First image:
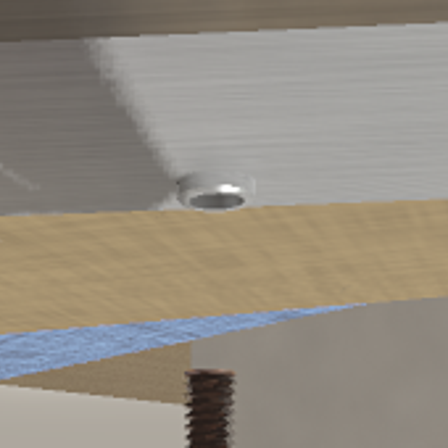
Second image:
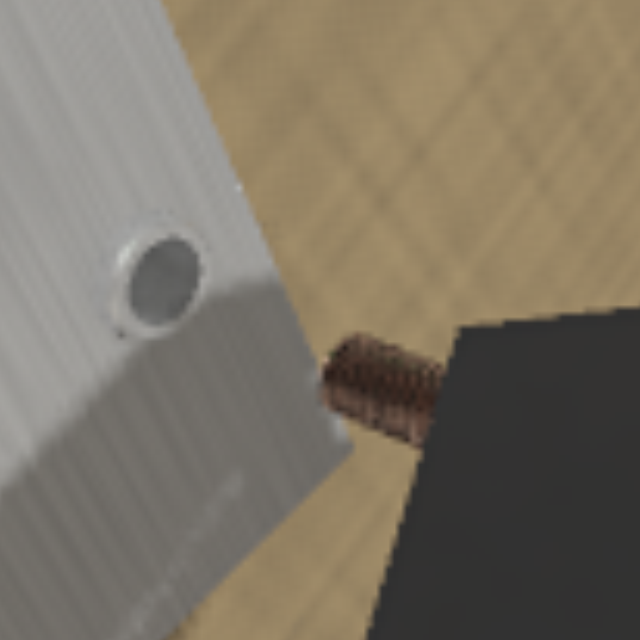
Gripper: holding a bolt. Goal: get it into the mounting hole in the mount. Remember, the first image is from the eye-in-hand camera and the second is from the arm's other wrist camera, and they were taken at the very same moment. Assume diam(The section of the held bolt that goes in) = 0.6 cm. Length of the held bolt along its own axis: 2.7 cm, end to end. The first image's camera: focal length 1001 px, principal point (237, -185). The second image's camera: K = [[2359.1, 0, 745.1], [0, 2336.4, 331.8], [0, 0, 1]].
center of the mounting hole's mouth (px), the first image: (216, 201)
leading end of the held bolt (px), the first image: (210, 371)
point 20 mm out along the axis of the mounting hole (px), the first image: (218, 391)
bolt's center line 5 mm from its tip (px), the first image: (208, 424)
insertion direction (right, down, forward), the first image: [-0.02, -0.80, 0.60]
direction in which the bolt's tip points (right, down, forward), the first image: [0.01, -0.83, 0.56]
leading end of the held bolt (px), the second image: (345, 372)
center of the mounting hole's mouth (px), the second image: (164, 282)
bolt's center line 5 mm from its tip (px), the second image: (401, 395)
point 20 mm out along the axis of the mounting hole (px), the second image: (363, 371)
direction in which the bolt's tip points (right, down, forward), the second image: [-0.83, -0.31, 0.46]
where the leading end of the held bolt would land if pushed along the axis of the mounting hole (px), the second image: (168, 291)
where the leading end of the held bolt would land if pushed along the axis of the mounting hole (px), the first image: (209, 201)
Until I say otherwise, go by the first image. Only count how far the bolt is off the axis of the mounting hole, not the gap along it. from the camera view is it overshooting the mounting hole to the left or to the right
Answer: to the left
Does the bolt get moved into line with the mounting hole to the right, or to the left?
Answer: right
